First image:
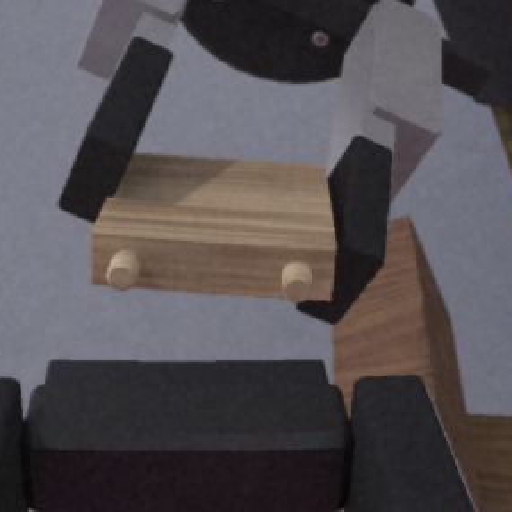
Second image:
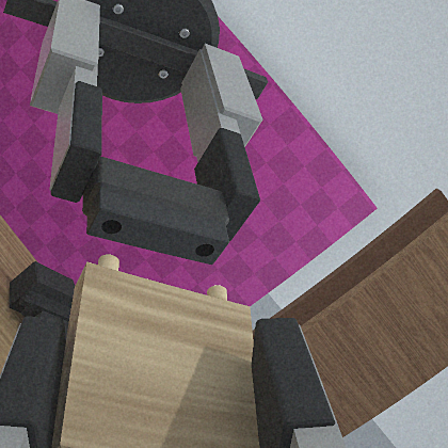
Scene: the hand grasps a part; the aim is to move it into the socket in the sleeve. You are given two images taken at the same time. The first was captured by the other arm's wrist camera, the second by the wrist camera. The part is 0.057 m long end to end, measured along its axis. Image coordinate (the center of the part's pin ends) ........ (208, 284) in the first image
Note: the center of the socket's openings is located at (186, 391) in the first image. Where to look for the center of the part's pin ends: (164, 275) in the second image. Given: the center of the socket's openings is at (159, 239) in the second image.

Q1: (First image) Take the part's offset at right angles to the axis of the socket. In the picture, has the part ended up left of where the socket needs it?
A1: No

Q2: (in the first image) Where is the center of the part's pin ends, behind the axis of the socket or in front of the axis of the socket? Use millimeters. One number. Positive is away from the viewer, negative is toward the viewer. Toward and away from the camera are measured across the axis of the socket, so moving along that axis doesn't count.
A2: -8.1

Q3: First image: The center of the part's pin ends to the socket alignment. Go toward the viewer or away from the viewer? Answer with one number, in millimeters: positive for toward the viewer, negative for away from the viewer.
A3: -8.1

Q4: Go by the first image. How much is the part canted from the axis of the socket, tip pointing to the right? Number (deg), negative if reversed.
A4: -6

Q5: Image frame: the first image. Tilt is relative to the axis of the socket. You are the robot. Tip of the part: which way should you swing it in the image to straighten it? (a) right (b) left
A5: a

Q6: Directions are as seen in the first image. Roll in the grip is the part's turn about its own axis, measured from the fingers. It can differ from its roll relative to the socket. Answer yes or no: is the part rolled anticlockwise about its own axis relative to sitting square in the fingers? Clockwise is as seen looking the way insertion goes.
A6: No

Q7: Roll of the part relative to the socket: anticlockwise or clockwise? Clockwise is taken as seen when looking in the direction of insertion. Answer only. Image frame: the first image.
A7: Anticlockwise

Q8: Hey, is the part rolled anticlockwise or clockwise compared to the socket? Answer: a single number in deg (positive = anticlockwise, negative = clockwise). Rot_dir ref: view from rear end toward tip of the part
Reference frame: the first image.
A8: 2

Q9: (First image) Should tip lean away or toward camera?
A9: away

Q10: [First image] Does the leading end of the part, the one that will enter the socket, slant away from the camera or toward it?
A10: toward

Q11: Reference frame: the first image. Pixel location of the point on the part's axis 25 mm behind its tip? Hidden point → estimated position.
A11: (217, 232)

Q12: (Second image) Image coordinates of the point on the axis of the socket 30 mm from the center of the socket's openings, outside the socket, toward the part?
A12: (167, 318)

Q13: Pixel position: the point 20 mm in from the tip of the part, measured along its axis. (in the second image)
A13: (162, 336)

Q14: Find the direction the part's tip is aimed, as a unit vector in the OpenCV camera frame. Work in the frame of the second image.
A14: [0.04, -0.62, 0.78]

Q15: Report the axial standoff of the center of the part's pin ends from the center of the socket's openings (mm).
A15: 22.1

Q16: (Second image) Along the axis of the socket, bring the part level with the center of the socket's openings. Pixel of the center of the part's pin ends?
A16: (158, 218)

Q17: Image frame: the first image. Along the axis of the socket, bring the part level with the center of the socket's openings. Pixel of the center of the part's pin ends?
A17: (212, 348)
